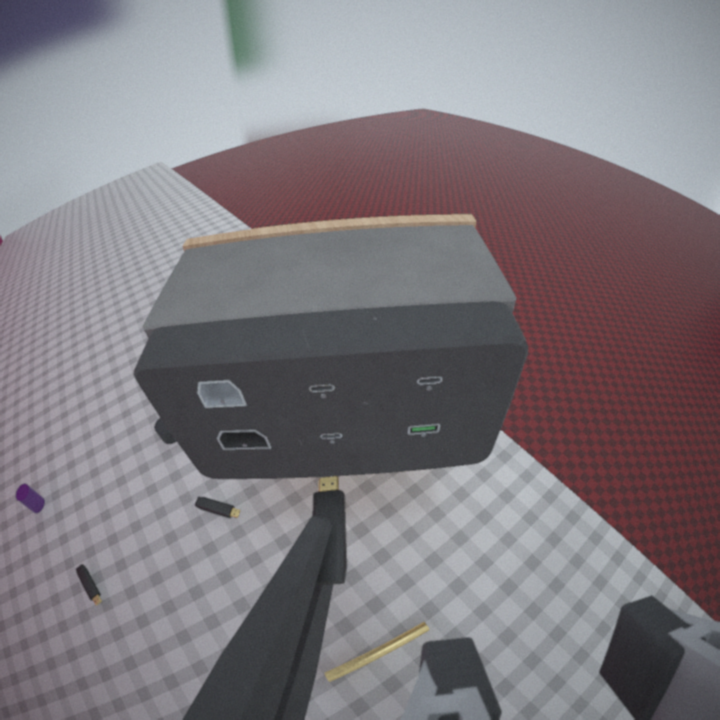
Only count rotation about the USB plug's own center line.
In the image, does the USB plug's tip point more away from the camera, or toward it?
away
